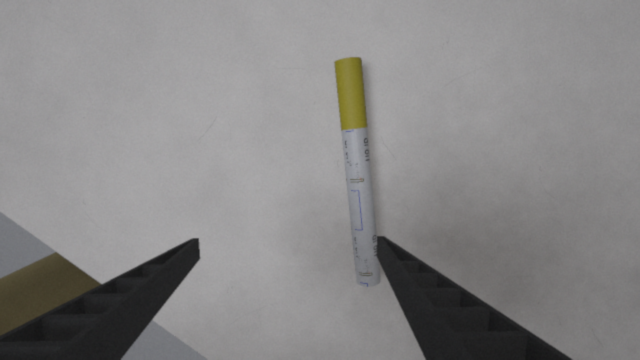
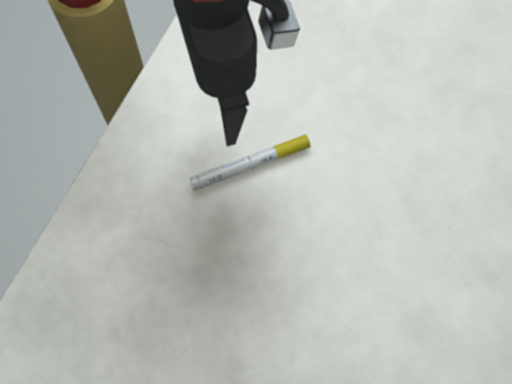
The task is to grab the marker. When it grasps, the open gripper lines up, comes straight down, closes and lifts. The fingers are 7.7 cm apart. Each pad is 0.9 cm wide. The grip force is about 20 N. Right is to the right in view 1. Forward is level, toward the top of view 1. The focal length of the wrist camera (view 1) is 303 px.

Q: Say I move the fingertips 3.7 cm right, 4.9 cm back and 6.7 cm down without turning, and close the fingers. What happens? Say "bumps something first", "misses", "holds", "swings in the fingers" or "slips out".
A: holds
